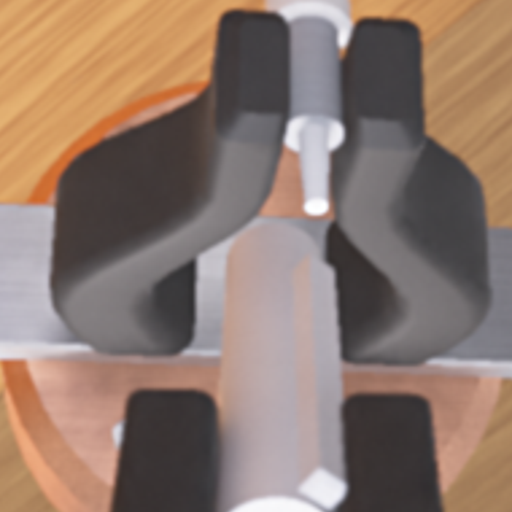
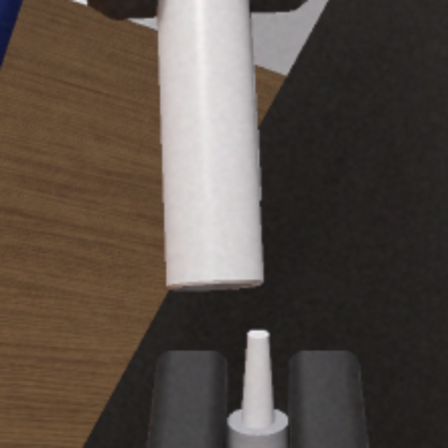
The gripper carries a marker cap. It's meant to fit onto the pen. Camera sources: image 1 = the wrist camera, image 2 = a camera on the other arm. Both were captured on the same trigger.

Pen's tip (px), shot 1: [316, 206]
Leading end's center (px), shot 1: [274, 263]
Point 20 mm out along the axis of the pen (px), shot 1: [324, 377]
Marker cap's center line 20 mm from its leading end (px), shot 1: [274, 377]
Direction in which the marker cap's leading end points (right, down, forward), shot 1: [0.00, -0.39, 0.92]
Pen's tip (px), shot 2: [258, 334]
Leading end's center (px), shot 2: [215, 286]
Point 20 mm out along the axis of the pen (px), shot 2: [258, 144]
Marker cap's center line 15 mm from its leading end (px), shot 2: [208, 139]
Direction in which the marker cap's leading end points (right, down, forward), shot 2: [0.06, 0.97, -0.24]
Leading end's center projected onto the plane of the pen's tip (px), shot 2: [215, 342]
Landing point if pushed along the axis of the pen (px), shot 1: [272, 216]

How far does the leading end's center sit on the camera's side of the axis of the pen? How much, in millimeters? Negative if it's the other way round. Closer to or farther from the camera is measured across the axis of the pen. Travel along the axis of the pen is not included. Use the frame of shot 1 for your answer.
-1

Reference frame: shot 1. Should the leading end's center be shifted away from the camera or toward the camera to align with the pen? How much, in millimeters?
Toward, 1 mm

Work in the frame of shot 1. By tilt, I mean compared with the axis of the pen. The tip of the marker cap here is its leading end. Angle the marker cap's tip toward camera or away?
toward

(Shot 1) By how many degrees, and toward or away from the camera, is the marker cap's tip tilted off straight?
25 degrees, away from the camera.
